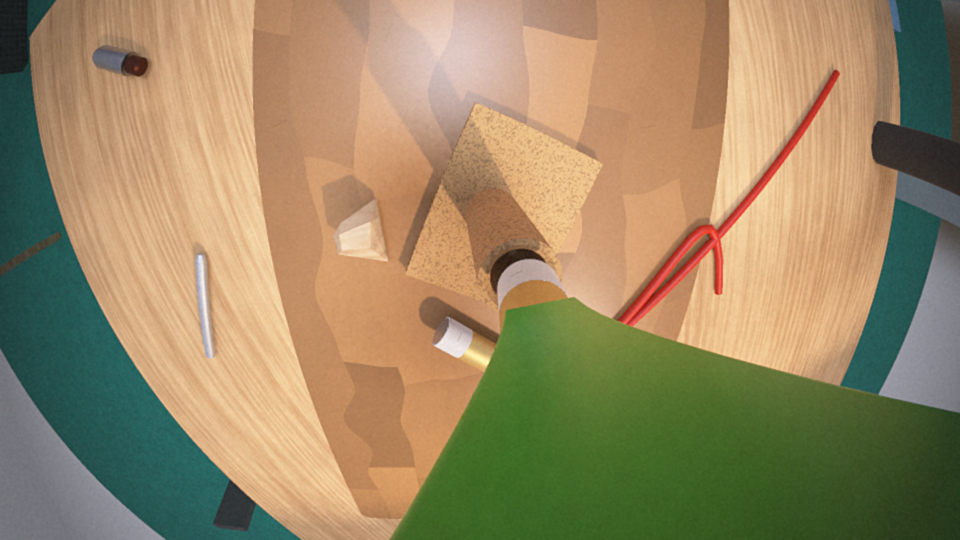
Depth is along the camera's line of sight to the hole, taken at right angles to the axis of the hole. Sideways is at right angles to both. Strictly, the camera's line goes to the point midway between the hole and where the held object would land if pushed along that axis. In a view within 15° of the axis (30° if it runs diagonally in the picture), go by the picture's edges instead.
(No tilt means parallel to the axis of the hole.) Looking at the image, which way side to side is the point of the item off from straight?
Right

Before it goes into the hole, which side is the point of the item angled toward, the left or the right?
It's angled toward the right.

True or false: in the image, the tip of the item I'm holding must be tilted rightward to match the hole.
False

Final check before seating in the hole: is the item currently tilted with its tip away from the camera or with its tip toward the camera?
It is tilted with its tip 6° away from the camera.

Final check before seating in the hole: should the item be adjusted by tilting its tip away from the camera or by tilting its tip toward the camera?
It should be adjusted by tilting its tip 6° toward the camera.

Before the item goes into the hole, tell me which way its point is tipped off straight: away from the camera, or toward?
Away

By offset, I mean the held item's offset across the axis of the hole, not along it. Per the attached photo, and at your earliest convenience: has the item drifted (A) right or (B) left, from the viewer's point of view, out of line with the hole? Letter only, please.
A

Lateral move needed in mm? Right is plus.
-1.0 mm

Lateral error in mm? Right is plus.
1.0 mm
